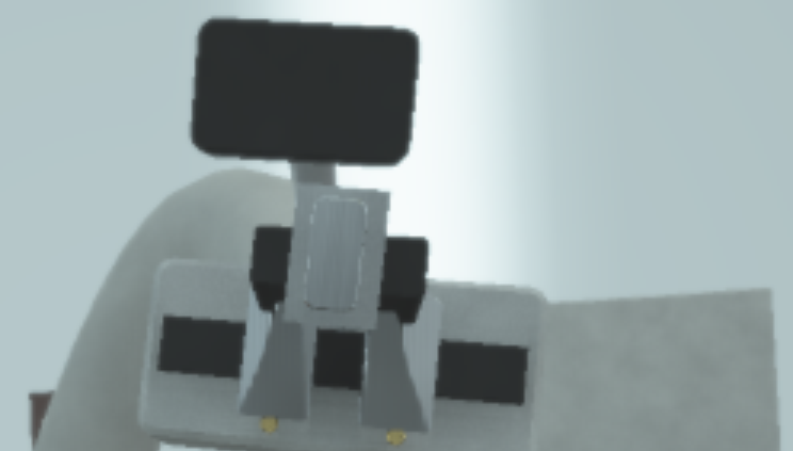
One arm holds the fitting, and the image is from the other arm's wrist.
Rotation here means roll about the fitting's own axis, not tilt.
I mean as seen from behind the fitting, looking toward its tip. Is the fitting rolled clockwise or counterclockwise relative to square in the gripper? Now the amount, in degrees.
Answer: 1 degree counterclockwise
